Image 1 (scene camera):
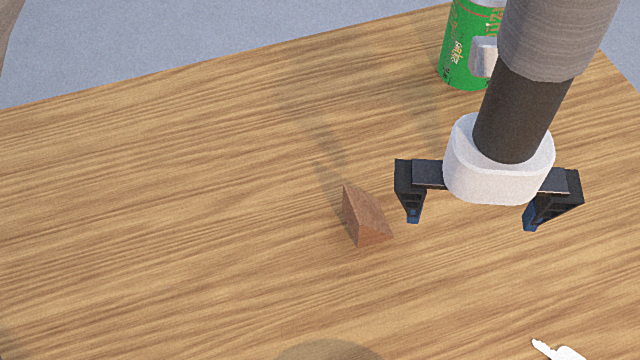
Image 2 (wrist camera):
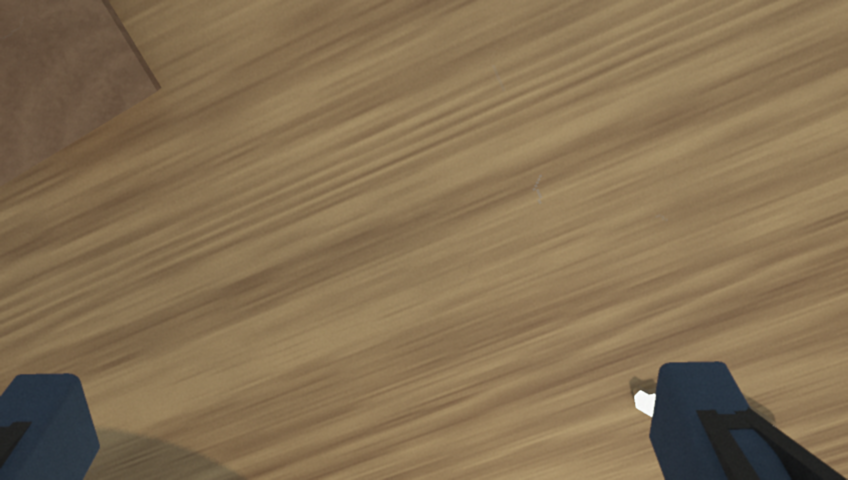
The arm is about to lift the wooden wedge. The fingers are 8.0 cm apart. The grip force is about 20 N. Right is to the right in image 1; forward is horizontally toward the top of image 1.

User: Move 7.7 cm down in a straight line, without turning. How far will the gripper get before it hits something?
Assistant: All the way
